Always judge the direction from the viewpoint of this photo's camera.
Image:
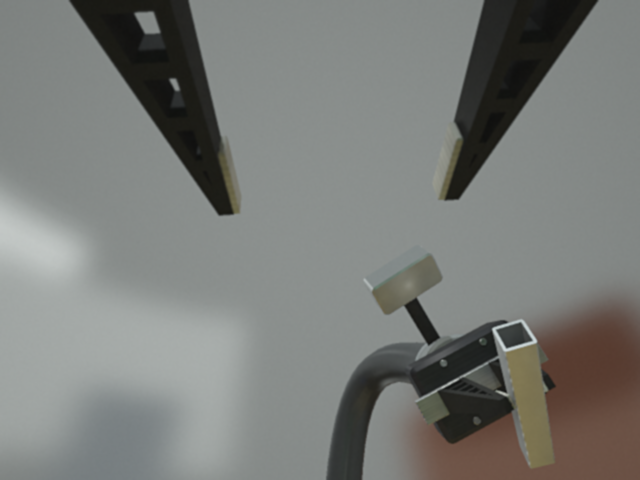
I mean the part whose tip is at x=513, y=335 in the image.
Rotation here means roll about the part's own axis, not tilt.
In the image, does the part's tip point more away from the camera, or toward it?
Toward
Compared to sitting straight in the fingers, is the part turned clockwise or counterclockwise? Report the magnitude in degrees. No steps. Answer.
Clockwise, 14°
